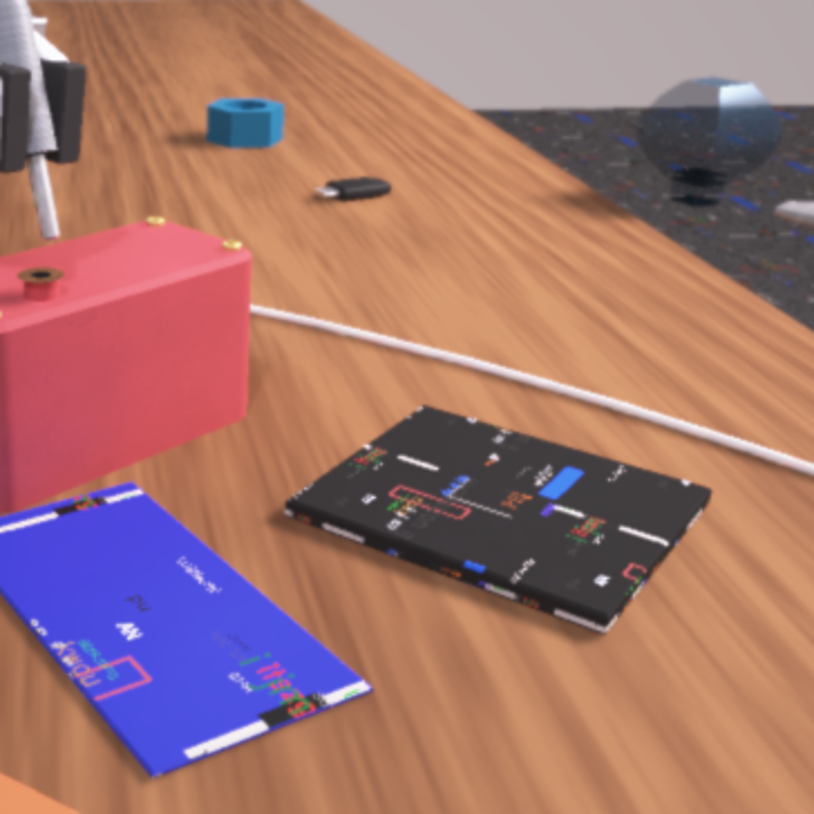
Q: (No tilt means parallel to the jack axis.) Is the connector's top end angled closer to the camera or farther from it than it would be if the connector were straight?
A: It's angled farther from the camera.
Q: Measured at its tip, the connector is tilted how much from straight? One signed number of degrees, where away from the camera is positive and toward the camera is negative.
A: -15°
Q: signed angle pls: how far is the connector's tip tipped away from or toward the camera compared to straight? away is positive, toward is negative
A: -15°
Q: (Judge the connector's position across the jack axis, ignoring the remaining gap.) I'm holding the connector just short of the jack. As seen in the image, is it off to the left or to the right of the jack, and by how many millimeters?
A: To the right, 2.5 mm
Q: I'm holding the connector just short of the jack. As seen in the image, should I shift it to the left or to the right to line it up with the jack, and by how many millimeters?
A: To the left, 2.5 mm
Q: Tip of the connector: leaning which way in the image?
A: Right
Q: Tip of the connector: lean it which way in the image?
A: Left
